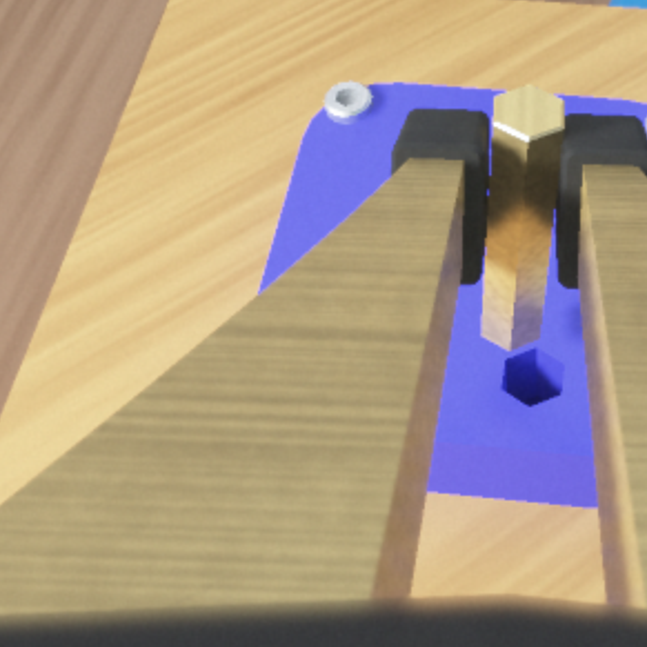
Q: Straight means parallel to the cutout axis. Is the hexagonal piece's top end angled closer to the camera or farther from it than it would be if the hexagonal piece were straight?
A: It's angled farther from the camera.
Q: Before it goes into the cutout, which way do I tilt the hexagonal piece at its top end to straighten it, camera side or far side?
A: Camera side
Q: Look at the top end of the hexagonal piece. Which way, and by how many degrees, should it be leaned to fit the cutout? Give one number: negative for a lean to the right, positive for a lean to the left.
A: +4.1°
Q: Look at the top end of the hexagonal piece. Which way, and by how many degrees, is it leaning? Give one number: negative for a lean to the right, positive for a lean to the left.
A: -4.1°
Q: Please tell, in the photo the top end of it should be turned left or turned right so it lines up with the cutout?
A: left
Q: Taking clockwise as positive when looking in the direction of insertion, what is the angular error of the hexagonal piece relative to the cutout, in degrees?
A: -5.0°
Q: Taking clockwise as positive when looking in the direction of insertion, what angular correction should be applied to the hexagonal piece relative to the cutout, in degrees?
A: 5.0°
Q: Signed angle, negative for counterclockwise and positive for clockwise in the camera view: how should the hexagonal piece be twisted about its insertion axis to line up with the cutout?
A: 5.0°
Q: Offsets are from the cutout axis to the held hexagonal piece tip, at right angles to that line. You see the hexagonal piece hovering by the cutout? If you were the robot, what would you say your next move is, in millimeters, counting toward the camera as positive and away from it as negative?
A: +2.0 mm
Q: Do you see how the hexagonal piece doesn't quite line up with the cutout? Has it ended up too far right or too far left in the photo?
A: It's ended up too far left.
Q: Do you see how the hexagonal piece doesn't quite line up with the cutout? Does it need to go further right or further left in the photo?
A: It needs to go further right.
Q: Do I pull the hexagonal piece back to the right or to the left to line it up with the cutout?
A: right
